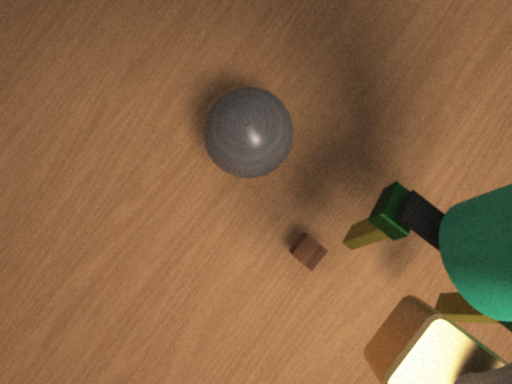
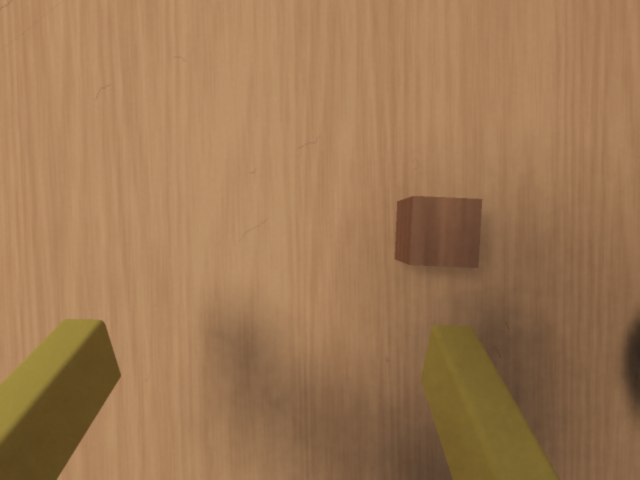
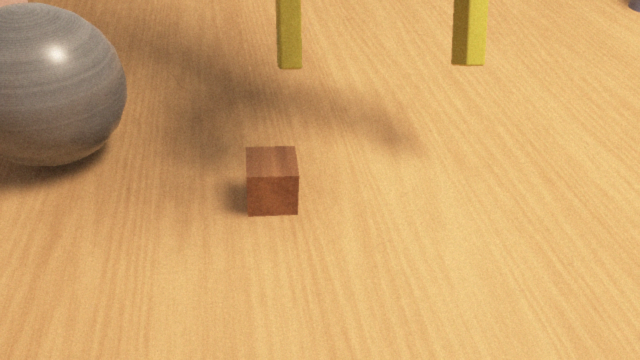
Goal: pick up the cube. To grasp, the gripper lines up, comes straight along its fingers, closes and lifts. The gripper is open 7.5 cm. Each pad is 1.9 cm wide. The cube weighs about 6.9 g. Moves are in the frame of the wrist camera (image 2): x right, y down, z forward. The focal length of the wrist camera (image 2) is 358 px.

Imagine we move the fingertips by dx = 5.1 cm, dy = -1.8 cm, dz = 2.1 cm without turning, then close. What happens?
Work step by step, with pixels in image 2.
Open fingertips: (326, 268) and (574, 273)
Their height above the table: 3.1 cm
Way in: clear.
Between the pads: nothing. They close 0.8 cm short of it.
Answer: The fingers miss it, and close on air.

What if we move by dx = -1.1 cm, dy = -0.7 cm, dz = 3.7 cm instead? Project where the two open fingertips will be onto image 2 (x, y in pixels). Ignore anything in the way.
(145, 294) and (362, 298)

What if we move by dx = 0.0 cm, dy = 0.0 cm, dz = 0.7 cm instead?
(130, 340) and (417, 344)
